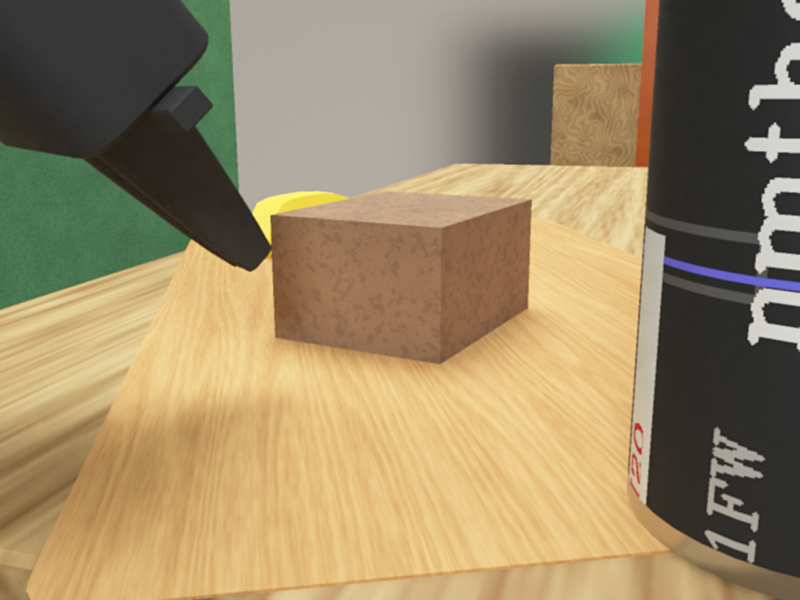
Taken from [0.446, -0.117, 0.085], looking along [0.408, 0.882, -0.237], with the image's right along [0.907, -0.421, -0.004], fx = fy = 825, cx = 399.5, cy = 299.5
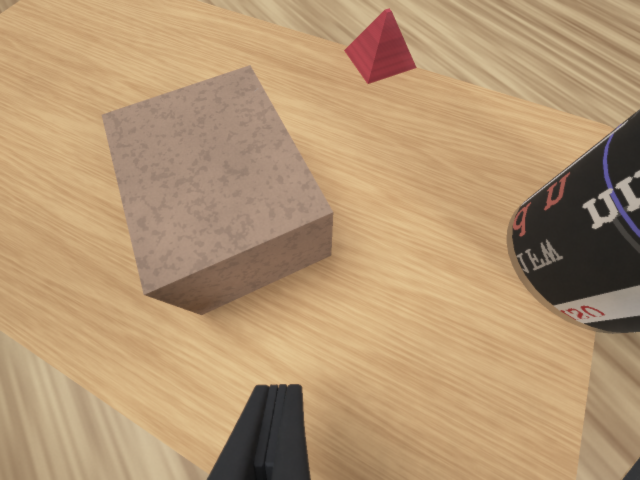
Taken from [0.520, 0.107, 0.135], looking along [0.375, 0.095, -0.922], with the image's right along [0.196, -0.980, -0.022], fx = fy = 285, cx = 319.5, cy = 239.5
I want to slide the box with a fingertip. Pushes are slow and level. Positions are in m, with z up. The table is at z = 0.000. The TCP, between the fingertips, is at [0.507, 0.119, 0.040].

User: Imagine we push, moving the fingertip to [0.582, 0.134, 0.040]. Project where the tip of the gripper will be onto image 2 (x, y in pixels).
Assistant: [290, 179]

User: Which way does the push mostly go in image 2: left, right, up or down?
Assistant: up

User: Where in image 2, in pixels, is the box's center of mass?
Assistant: [225, 190]

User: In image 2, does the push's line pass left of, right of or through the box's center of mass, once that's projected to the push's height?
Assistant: Right of it

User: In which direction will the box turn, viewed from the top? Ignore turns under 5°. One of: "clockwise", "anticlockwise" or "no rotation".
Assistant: anticlockwise
